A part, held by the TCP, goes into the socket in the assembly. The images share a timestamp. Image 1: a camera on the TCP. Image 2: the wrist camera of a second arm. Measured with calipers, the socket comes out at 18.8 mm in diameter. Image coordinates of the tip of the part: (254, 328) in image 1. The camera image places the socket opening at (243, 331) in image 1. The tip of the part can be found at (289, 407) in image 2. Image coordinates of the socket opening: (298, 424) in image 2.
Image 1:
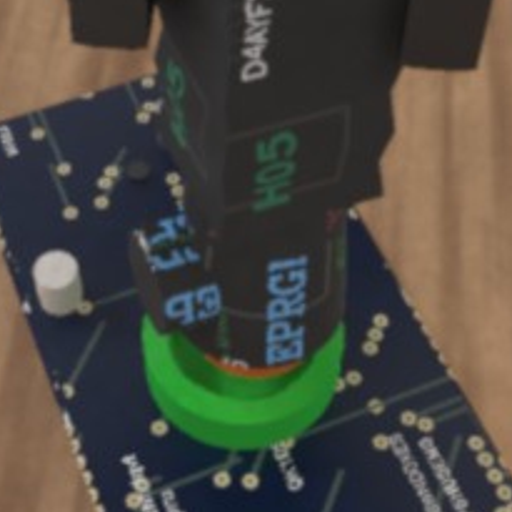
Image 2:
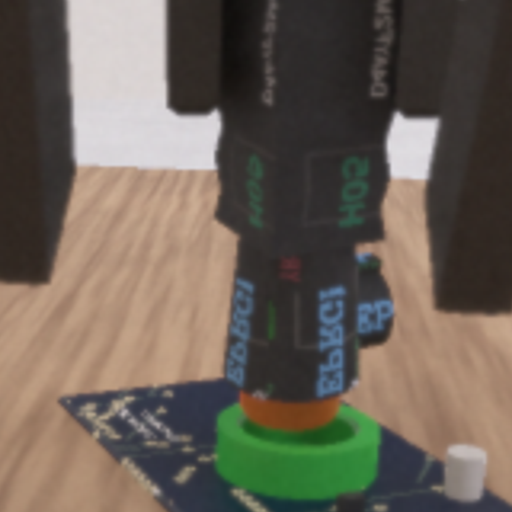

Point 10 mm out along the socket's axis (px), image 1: (243, 291)
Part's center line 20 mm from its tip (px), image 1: (261, 224)
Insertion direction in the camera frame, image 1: [0.01, 0.58, 0.81]
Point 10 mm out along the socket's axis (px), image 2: (301, 366)
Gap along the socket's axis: 2.5 mm
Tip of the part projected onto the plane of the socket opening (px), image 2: (288, 422)
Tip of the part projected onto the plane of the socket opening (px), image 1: (254, 337)
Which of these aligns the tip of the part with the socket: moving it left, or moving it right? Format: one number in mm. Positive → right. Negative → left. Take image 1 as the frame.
-1.5
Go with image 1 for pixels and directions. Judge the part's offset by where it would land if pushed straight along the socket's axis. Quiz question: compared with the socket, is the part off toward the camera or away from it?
Toward it
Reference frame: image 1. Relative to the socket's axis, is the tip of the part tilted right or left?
Left
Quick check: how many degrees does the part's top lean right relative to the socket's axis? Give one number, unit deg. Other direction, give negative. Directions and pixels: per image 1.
2
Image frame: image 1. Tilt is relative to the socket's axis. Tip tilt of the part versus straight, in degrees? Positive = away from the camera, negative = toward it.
-8°
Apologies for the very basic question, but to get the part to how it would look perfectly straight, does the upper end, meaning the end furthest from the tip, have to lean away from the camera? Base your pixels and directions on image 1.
No
